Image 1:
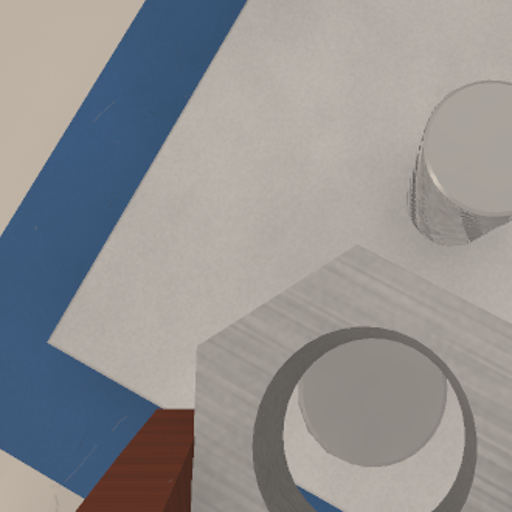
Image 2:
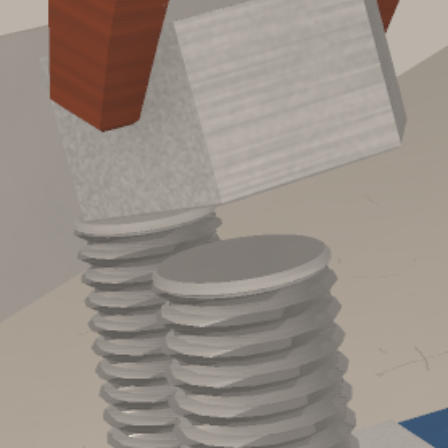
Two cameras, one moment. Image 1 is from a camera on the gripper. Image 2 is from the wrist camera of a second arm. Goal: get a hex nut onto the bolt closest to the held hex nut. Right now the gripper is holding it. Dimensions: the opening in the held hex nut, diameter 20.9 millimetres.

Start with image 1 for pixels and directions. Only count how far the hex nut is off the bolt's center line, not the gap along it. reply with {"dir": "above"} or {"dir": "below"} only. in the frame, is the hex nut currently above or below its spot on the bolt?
{"dir": "below"}
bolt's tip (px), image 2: (240, 257)
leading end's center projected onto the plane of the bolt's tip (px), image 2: (266, 259)
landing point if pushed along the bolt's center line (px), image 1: (374, 418)

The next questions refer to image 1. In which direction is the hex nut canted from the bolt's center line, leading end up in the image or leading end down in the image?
down

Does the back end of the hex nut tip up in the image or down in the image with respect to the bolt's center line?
up
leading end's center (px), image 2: (254, 170)
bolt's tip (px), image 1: (373, 388)
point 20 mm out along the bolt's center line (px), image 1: (371, 413)
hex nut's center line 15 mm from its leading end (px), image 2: (216, 30)
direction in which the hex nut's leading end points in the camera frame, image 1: [0.06, 0.32, 0.95]

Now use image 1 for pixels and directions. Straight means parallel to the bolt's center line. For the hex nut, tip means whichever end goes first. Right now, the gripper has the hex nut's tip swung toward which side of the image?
Right
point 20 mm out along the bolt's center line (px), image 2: (213, 72)
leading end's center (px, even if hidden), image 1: (373, 432)
